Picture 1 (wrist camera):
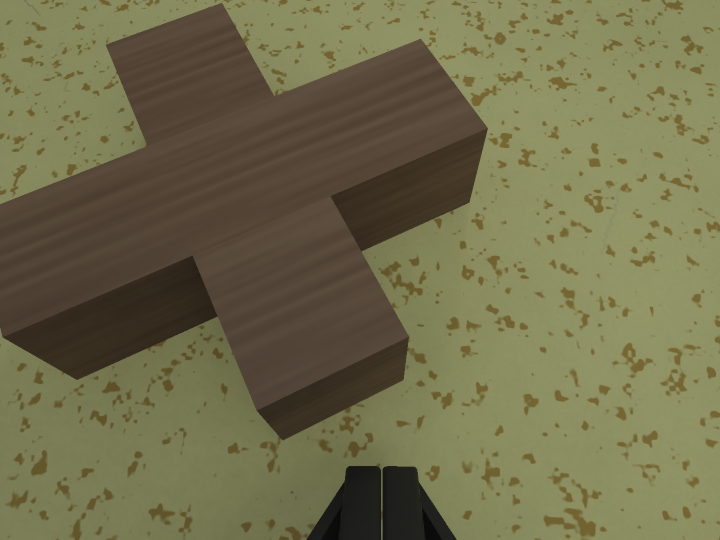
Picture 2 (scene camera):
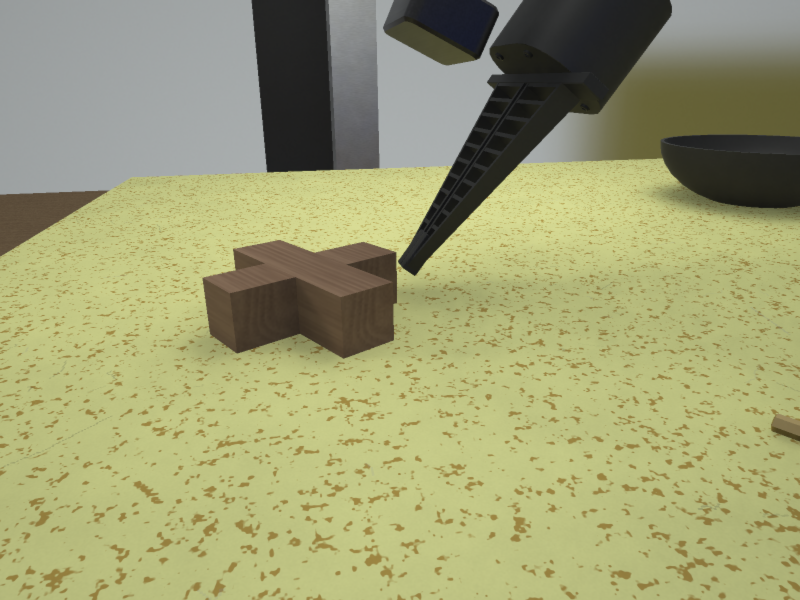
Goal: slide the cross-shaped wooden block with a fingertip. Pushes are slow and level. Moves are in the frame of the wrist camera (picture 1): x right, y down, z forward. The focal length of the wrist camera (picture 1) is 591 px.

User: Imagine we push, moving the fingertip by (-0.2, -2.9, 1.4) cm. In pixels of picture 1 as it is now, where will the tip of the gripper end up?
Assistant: (366, 315)

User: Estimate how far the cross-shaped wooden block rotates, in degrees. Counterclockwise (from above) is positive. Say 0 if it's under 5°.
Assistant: 9
